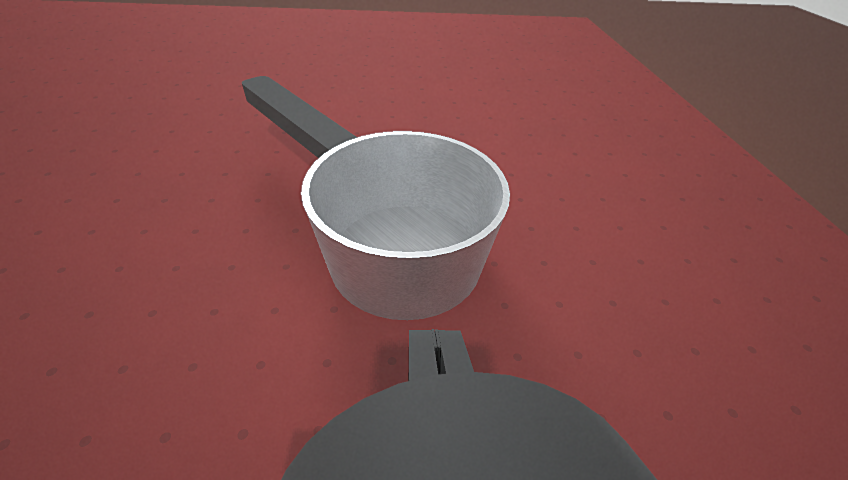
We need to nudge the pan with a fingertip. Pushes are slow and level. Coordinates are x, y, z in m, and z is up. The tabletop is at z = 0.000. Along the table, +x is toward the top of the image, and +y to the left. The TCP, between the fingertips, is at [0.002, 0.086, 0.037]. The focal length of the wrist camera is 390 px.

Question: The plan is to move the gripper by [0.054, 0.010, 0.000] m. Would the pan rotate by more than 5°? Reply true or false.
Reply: false

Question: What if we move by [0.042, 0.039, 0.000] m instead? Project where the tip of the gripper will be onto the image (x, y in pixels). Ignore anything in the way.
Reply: [352, 271]

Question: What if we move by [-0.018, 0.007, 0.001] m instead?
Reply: [416, 391]

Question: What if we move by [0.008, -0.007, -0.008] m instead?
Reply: [449, 343]
